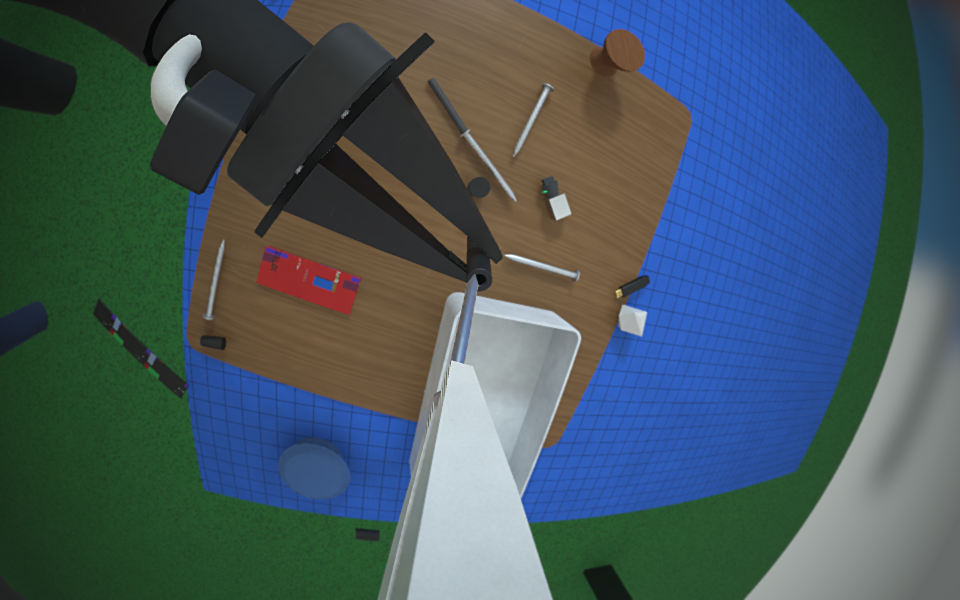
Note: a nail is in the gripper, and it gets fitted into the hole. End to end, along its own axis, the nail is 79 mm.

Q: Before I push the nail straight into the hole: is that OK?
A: No. Swing the nail's rear end 8.0° right and 9.6° closer to the camera, pivoting on its tip. Shift the nail 2.3 mm right and 3.8 mm farther from the camera. Then guide it straight in.

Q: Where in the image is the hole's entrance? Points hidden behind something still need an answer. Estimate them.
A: x=479, y=280

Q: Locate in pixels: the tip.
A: x=474, y=274

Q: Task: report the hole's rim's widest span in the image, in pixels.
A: 12

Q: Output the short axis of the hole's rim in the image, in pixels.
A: 10

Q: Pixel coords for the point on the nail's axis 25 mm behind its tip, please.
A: x=468, y=306

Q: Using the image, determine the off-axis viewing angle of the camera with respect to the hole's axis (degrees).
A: 28.5

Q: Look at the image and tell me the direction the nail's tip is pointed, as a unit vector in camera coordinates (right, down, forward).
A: [0.11, -0.66, 0.75]

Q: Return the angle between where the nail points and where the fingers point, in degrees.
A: 12.5

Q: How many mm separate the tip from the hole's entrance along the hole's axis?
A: 0.3 mm

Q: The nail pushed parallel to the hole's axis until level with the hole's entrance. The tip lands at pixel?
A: x=474, y=274

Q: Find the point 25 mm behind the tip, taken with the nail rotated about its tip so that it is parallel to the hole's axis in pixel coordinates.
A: x=475, y=299
